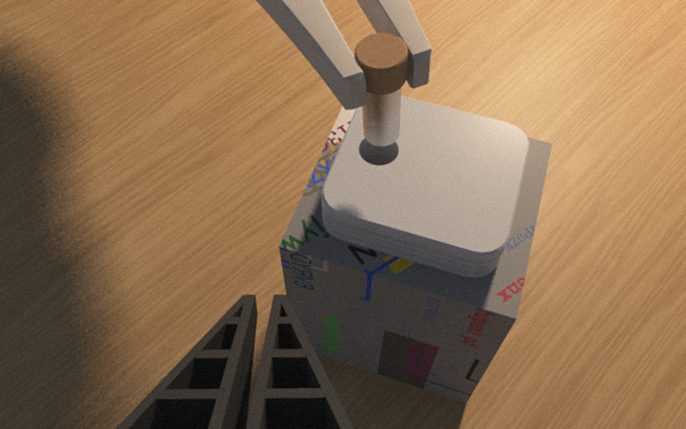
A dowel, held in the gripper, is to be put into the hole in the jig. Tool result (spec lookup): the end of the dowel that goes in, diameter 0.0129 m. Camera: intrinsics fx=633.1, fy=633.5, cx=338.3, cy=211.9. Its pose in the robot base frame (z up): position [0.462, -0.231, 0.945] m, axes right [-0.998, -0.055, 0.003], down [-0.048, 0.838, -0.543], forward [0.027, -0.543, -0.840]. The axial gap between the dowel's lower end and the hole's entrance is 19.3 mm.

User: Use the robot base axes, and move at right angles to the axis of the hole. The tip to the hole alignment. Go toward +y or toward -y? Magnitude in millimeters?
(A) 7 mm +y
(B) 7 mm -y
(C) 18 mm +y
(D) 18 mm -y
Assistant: B
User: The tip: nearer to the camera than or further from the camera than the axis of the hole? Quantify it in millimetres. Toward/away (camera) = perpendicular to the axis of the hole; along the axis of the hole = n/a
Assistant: nearer, 7 mm
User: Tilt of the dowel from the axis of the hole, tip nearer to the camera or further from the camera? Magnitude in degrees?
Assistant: further, 1°
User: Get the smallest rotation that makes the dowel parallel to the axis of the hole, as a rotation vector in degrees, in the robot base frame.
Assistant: [1, -4, 0]
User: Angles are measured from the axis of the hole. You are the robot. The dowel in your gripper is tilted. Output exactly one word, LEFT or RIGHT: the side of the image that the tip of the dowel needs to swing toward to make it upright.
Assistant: LEFT
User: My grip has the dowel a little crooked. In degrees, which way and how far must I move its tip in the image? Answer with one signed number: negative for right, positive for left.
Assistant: 4°
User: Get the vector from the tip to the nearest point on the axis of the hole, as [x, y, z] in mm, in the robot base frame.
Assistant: [0.1, -7.5, 0.0]
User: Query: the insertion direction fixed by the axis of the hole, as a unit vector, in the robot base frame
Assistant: [0.00, 0.00, -1.00]
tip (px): (381, 131)
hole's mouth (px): (378, 149)
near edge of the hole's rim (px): (377, 165)
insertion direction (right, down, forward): [0.00, 0.54, 0.84]
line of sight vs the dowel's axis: 39°
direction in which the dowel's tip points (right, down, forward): [0.06, 0.53, 0.85]
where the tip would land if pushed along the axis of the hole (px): (378, 164)
